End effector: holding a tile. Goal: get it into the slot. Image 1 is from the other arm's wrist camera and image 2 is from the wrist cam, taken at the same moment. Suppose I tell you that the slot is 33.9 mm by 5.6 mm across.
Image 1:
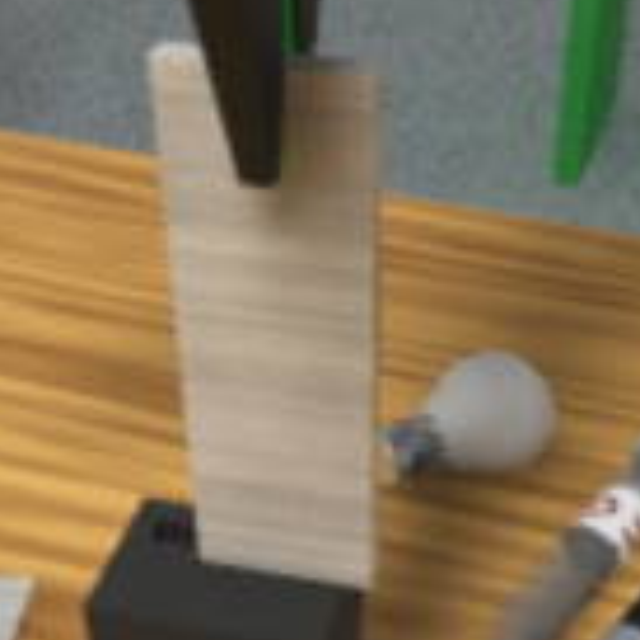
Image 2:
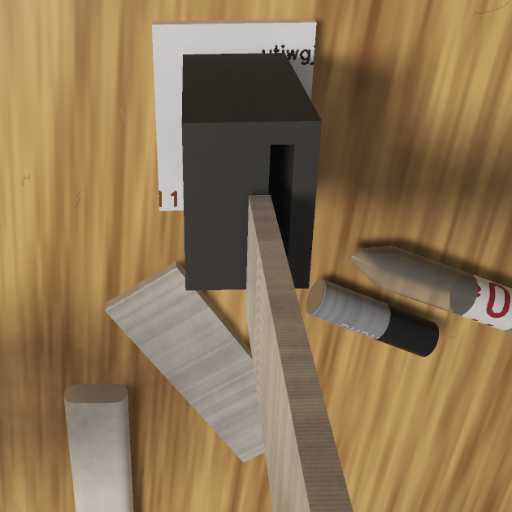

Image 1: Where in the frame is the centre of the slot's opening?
(237,543)

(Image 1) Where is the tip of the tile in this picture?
(288,565)

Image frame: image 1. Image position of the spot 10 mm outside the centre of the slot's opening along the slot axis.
(234,504)

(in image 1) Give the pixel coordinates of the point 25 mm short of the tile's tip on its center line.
(283,462)

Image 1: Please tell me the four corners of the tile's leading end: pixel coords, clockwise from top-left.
(209,542), (377,570), (371,589), (200,560)

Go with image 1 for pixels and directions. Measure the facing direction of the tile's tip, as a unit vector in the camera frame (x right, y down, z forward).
[0.00, 0.78, 0.62]

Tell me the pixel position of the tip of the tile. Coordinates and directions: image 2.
(257,255)

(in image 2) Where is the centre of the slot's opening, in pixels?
(279,209)

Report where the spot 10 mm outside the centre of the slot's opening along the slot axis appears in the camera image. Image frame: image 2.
(284,229)

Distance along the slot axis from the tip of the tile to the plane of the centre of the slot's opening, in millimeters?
1 mm

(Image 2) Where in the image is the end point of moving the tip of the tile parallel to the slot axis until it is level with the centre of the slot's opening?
(256,251)

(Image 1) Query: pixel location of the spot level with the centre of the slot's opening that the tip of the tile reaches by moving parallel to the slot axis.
(288,571)

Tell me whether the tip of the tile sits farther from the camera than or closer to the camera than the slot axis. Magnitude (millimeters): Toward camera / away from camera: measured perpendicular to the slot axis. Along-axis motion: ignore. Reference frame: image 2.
10 mm farther

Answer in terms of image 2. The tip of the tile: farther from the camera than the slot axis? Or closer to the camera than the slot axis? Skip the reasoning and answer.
farther

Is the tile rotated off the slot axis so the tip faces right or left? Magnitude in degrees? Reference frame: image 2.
0°

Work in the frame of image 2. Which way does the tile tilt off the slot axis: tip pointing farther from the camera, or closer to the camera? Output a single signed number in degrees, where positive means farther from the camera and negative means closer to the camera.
0

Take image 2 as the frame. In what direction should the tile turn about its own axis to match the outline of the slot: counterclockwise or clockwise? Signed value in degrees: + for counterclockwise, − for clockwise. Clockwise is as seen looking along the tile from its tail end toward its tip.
0

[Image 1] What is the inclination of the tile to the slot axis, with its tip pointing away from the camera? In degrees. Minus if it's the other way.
0

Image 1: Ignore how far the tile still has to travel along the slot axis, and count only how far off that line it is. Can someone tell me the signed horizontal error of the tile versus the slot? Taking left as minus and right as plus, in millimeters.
+10 mm

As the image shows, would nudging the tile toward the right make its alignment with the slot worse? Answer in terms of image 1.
Yes

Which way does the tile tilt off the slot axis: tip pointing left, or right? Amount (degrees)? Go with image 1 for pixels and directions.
0°

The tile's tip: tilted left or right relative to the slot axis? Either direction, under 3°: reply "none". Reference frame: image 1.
none
